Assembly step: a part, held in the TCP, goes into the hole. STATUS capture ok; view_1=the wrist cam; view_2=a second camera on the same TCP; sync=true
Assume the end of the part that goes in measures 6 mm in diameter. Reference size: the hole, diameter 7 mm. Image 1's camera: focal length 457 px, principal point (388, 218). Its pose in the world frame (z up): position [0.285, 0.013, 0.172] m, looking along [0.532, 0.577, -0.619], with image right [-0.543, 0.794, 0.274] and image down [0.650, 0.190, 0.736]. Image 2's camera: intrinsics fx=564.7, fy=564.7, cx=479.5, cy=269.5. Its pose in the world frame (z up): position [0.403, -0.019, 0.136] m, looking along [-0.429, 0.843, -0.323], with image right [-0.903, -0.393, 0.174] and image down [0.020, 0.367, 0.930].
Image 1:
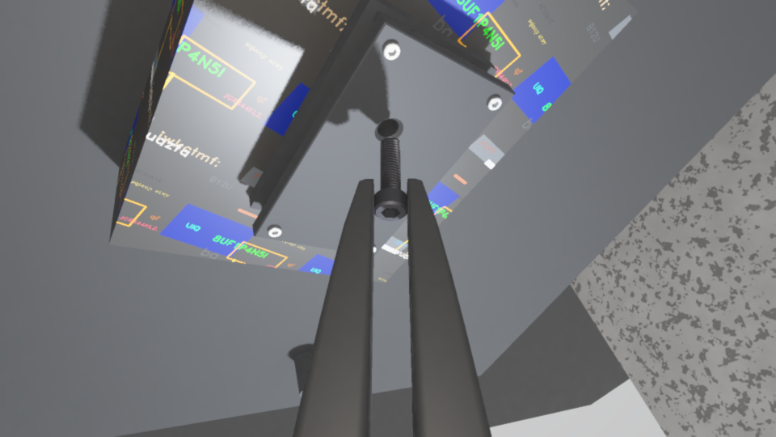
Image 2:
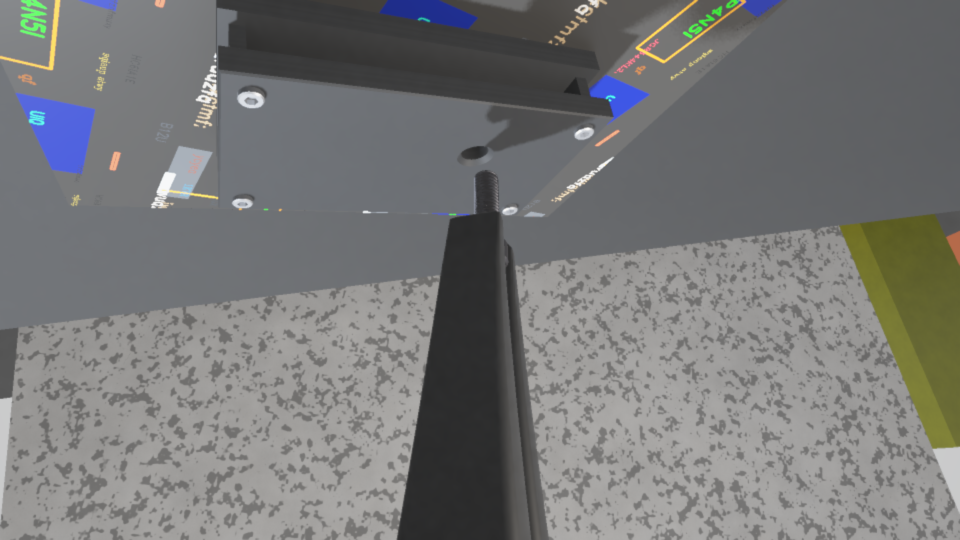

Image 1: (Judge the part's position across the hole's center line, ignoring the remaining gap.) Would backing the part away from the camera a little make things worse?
No

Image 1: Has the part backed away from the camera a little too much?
No

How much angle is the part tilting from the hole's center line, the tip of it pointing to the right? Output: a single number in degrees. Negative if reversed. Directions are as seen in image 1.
17

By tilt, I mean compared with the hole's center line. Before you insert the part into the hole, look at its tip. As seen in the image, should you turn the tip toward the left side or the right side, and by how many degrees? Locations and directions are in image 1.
The left side, 17 degrees

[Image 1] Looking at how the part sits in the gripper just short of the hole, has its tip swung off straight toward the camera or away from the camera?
Its tip has swung 2° toward the camera.

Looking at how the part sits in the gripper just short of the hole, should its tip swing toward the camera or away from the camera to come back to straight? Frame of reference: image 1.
Its tip should swing 2° away from the camera.
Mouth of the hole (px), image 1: (389, 130)
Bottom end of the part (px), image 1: (390, 142)
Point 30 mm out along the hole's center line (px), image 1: (419, 198)
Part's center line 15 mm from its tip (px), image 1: (390, 182)
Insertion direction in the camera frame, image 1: [-0.27, -0.74, 0.62]
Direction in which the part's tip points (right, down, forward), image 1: [0.00, -0.84, 0.55]
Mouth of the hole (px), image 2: (475, 156)
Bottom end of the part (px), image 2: (486, 177)
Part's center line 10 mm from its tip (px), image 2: (486, 210)
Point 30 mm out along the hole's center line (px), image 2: (497, 267)
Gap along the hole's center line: 7.5 mm
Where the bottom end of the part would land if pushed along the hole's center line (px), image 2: (480, 151)
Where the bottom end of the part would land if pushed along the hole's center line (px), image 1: (383, 127)

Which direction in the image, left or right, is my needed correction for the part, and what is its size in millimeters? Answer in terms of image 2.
Left, 1.5 mm

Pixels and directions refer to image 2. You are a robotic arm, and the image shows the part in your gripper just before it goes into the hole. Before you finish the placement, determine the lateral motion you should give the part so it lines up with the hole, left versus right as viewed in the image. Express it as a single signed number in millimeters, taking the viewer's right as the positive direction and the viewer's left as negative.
-1.5 mm
